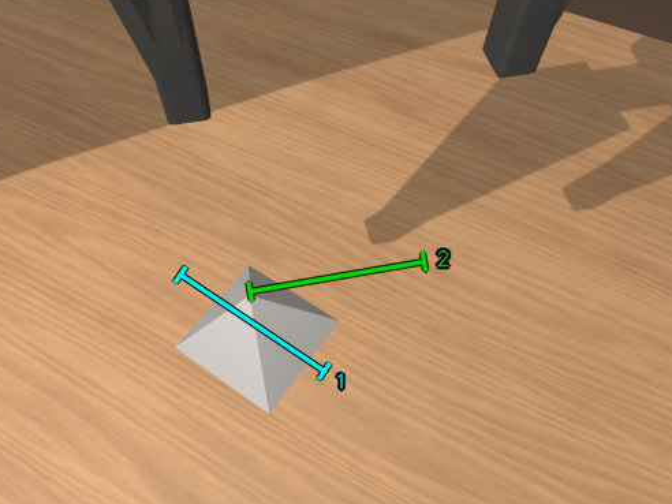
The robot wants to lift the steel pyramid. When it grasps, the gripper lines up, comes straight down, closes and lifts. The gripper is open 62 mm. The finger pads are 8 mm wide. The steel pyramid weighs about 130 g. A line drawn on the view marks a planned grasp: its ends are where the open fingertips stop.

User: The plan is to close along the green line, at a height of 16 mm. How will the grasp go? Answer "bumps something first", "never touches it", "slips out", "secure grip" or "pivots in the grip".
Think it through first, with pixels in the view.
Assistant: Open fingertips: (250, 291) and (424, 261)
Way in: a finger hits the steel pyramid at (247, 292).
Answer: bumps something first
